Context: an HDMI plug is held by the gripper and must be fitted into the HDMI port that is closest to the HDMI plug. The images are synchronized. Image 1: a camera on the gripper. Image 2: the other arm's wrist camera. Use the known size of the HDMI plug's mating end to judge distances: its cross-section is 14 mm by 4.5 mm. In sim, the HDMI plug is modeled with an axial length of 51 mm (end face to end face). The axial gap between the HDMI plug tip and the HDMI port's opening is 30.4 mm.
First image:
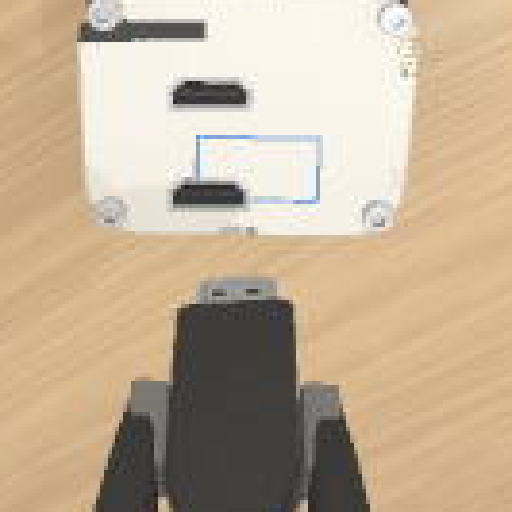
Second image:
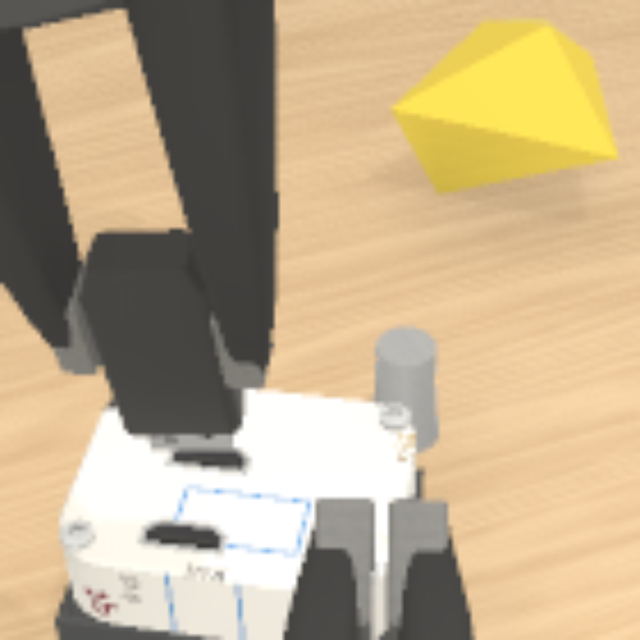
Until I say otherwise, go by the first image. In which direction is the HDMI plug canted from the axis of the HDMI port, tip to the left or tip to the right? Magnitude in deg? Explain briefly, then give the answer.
Tip at [237, 285]
30 mm back along its center line: [234, 415]
If it were straight, that would be at [239, 378]
The difference has a component of 4.6 px to the left
At about 6.52 px/mm, that's 4.6 / 6.52 = 0.7 mm
Its tail end leans asin(0.7 / 30) = 1° that way, so its tip points to the right
So: right, 1°
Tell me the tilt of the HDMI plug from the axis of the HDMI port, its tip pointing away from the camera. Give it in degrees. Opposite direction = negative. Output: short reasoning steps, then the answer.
If it were straight, the HDMI plug would be seen about 28° from end-on
It's seen about 43° from end-on
Its tail end leans 43 - 28 = 15° further from the camera, so its tip points nearer to the camera
So: -15
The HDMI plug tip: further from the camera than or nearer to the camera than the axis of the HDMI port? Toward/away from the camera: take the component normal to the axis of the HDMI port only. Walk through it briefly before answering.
The first image: tip at [237, 285], HDMI port at [208, 194]
The second image: tip at [193, 439], HDMI port at [183, 535]
Let g be the gap along the axis, d the offset away from the first image's camera, and s the offset to the right in the first image
s ≈ 5.6 mm
In the first image it looks 15.9 mm out along the axis: 0.38 g + 0.92 d - 0.03 s = 15.9
In the second image it looks 16.0 mm out along the axis: 0.68 g - 0.69 d - 0.24 s = 16.0
Solving: g = 30.5 mm, d = 4.9 mm
So: further
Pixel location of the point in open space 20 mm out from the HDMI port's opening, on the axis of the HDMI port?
[207, 236]
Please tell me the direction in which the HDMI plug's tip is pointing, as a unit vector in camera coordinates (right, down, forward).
[0.00, -0.76, 0.65]
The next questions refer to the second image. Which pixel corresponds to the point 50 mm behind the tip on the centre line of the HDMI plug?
[140, 254]
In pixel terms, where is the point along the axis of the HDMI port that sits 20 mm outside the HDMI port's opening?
[174, 460]
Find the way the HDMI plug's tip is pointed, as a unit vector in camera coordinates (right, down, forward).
[0.02, 0.47, 0.88]
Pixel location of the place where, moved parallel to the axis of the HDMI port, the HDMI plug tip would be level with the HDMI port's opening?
[206, 558]
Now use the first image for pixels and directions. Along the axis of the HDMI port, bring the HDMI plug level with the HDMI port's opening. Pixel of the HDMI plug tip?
[236, 216]
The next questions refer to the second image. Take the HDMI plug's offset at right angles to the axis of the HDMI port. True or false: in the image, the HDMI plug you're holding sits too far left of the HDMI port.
False
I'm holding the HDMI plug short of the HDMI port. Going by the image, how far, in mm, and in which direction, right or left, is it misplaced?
3.8 mm, right
